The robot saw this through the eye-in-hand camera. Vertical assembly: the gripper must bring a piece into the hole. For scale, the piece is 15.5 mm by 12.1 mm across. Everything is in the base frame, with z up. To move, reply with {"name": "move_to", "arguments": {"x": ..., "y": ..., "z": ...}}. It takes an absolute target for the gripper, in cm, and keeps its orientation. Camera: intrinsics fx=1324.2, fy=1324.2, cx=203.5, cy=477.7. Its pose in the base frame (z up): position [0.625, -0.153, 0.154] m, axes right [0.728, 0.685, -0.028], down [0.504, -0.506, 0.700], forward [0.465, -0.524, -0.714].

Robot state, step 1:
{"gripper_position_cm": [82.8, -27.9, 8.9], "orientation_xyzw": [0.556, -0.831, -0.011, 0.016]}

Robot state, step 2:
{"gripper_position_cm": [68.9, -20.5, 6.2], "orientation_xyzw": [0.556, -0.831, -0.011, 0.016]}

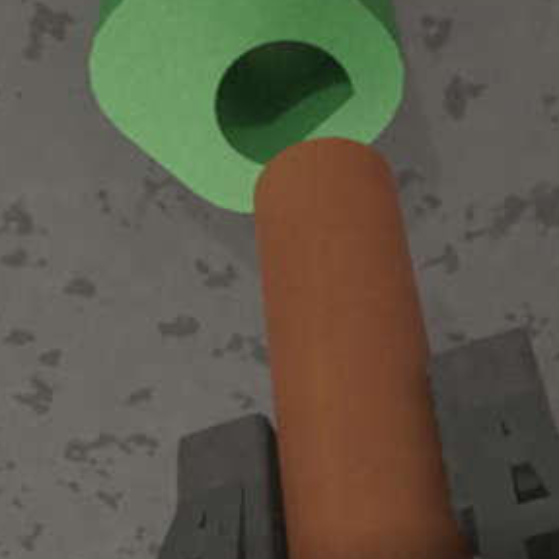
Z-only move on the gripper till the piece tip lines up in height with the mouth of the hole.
{"name": "move_to", "arguments": {"x": 68.9, "y": -20.5, "z": 5.0}}
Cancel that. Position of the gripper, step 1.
[82.8, -27.9, 8.9]
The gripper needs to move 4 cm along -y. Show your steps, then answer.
Now at [68.9, -20.5, 6.2]
Move by [0.0, -4.0, 0.0]
x: 68.9 + 0.0 = 68.9
y: -20.5 - 4.0 = -24.5
z: 6.2 + 0.0 = 6.2
=> {"name": "move_to", "arguments": {"x": 68.9, "y": -24.5, "z": 6.2}}
